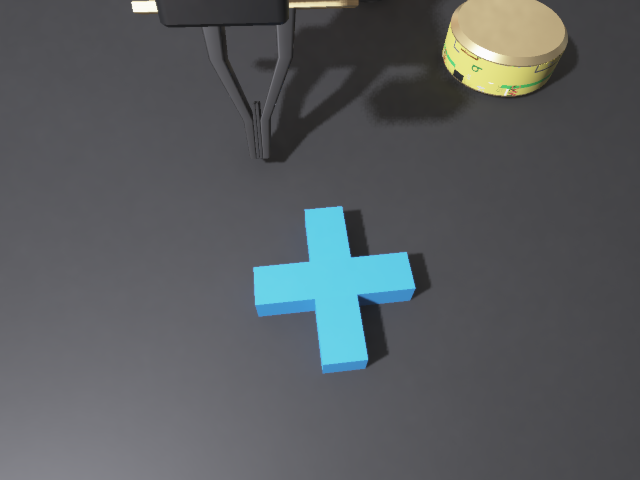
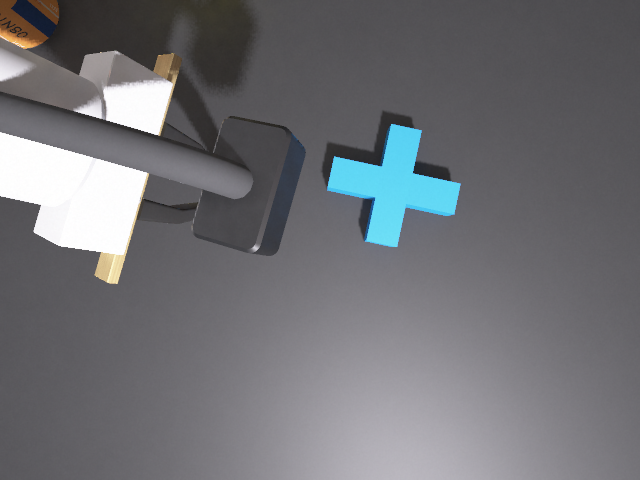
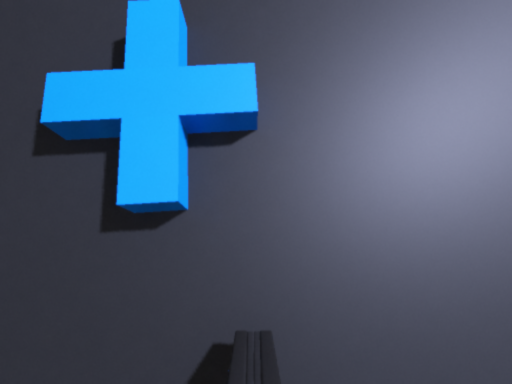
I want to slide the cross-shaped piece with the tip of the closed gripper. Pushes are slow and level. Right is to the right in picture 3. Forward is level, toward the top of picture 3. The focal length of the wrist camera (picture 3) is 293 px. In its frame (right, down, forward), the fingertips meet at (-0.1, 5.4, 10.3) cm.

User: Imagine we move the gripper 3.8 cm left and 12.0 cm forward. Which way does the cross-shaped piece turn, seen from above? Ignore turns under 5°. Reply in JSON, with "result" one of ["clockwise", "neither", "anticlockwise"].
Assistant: {"result": "anticlockwise"}

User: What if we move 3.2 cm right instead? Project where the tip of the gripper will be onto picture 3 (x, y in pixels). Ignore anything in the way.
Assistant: (344, 344)

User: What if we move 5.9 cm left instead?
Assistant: (86, 346)
